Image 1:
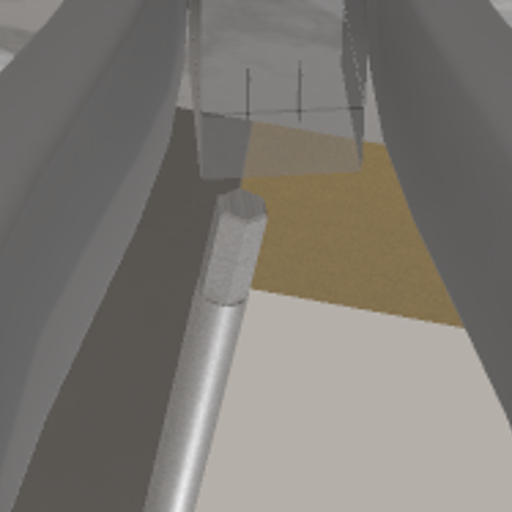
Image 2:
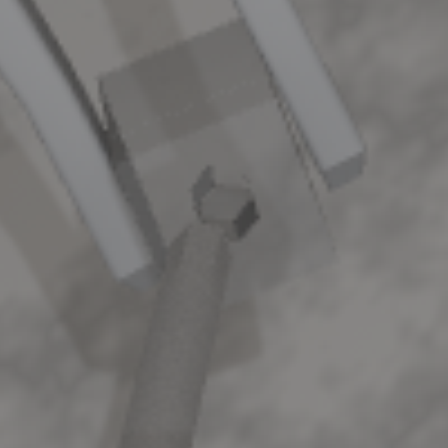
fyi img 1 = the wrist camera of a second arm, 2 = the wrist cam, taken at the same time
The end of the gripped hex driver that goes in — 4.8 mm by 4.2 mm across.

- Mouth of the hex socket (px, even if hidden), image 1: (273, 120)
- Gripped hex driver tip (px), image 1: (243, 204)
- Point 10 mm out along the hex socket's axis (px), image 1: (271, 208)
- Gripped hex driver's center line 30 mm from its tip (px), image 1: (185, 442)
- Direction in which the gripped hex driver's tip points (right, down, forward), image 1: [0.19, -0.83, -0.53]
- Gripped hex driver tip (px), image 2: (201, 248)
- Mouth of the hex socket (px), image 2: (227, 213)
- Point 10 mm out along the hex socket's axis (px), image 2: (238, 251)
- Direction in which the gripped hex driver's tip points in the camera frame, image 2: [0.13, -0.49, 0.87]
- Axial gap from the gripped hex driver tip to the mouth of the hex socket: 8.6 mm
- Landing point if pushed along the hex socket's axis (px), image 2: (193, 216)
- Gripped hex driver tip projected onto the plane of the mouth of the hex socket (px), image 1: (244, 128)

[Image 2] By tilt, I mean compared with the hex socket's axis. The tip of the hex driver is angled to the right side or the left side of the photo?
It is angled to the right side.

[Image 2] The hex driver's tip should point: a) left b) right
a

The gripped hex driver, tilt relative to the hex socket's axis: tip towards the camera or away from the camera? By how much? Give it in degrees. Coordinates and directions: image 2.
Towards, 1°

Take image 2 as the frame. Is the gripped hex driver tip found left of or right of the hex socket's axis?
Left

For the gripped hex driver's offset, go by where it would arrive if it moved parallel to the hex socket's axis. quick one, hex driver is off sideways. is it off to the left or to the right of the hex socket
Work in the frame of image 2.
to the left

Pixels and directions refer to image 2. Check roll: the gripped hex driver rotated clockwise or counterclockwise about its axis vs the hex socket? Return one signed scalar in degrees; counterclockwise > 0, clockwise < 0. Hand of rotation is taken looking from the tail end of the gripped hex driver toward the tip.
-2
